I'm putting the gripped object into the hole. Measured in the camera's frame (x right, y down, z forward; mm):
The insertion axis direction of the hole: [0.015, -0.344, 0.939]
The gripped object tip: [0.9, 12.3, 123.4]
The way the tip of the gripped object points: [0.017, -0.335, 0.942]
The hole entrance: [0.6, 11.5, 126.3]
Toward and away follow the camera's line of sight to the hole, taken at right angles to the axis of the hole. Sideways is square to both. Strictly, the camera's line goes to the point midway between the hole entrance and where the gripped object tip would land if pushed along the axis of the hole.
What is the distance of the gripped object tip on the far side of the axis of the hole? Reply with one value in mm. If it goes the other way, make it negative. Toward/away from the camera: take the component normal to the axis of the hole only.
-0.3
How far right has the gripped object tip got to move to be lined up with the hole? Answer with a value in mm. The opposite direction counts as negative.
-0.3
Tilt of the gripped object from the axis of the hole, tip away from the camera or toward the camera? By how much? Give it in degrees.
away, 0.5 deg
